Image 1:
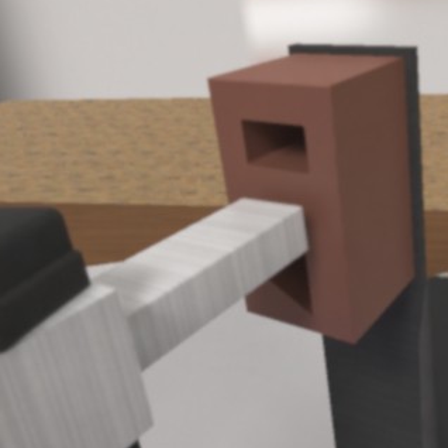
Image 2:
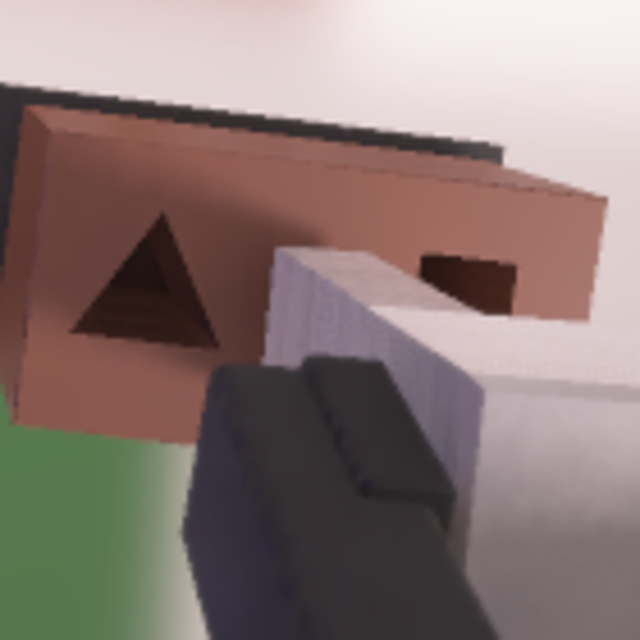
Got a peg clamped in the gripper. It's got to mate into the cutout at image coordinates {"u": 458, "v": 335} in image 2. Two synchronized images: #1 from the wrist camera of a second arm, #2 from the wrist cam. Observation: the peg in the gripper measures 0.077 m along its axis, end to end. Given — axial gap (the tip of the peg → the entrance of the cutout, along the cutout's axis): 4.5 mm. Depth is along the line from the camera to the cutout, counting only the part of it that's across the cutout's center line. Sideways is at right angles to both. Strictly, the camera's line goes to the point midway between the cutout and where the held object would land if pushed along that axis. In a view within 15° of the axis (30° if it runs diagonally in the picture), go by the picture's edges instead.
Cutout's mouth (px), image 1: (274, 146)
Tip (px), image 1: (274, 223)
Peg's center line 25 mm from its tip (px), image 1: (202, 268)
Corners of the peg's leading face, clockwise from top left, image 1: (241, 198), (301, 206), (308, 250), (249, 239)
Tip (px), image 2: (315, 327)
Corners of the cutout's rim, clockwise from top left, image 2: (421, 252), (518, 264), (494, 418), (398, 406)
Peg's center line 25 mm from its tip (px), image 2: (386, 382)
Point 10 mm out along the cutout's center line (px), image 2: (490, 355)
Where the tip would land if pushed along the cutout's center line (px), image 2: (305, 319)
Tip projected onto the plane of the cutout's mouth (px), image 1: (284, 216)
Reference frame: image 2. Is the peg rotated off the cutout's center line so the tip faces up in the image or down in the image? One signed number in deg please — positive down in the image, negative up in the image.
0
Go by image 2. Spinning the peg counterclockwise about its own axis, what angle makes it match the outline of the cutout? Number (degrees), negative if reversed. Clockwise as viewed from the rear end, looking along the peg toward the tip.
-2
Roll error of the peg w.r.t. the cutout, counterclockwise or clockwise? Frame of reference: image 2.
Counterclockwise
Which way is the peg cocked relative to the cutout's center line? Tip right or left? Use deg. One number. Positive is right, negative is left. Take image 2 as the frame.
-1
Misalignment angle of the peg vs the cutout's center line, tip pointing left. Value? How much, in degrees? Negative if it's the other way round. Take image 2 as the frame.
1
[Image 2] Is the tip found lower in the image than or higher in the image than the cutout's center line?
Higher
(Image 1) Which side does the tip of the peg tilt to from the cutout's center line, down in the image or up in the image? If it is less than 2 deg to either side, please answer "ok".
ok
